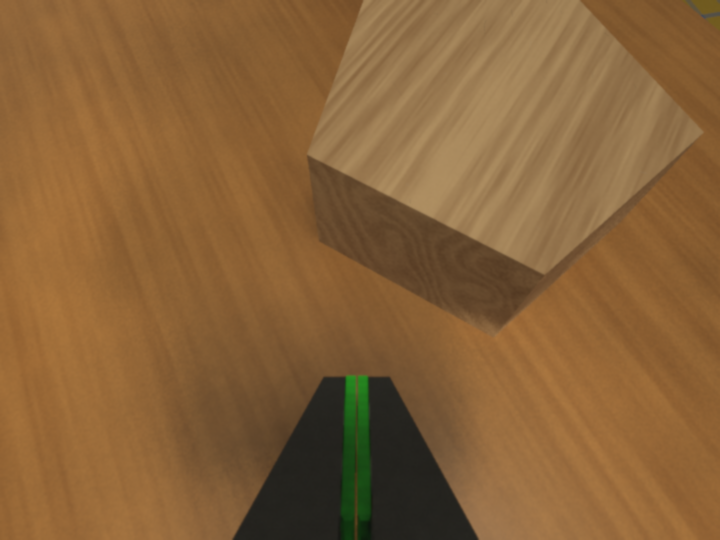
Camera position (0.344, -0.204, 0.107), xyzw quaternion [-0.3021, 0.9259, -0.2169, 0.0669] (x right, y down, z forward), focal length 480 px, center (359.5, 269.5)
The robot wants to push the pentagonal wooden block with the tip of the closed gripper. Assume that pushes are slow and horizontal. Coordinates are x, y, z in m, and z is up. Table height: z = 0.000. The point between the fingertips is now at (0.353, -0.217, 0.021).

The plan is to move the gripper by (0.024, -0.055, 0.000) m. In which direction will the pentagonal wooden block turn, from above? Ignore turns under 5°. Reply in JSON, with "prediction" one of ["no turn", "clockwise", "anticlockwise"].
{"prediction": "clockwise"}

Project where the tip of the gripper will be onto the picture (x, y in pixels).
(415, 145)

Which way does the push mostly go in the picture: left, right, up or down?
up
